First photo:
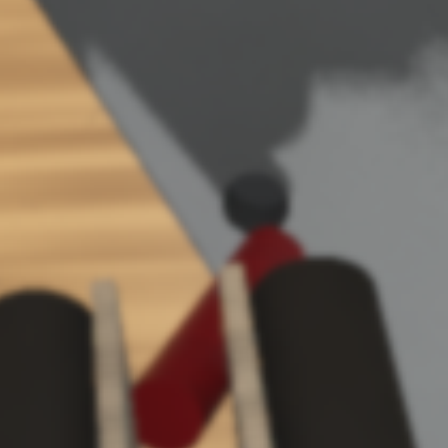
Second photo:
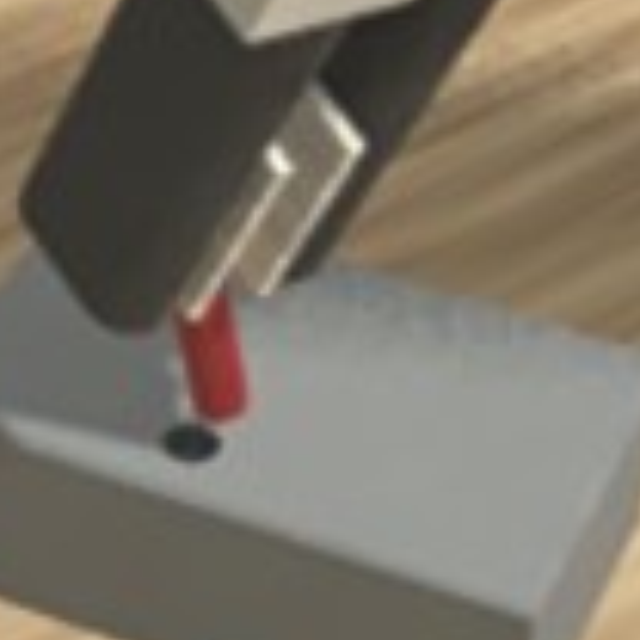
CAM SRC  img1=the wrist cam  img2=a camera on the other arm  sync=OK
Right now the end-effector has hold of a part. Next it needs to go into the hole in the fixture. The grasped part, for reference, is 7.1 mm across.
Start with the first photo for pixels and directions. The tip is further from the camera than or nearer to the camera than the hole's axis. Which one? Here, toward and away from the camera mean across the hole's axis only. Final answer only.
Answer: Further

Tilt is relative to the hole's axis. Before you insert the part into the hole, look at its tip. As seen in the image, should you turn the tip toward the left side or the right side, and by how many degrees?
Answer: The left side, 11 degrees

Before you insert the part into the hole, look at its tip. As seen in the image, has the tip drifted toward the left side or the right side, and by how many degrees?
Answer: The right side, 11 degrees
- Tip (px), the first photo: [272, 259]
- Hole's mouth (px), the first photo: [255, 204]
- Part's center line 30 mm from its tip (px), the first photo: [178, 394]
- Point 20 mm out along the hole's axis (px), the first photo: [238, 289]
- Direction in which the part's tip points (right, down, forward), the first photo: [0.37, -0.27, 0.89]
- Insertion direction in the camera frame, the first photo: [0.18, -0.31, 0.93]
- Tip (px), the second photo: [221, 402]
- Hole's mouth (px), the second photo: [191, 443]
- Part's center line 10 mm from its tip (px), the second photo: [208, 343]
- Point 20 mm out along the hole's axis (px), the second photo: [195, 316]
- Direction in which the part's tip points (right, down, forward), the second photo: [0.15, 0.66, 0.74]
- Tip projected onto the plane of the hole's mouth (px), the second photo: [219, 448]
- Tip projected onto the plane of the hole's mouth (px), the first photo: [277, 228]

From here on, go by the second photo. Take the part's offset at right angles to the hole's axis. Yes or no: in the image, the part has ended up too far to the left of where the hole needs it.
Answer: No
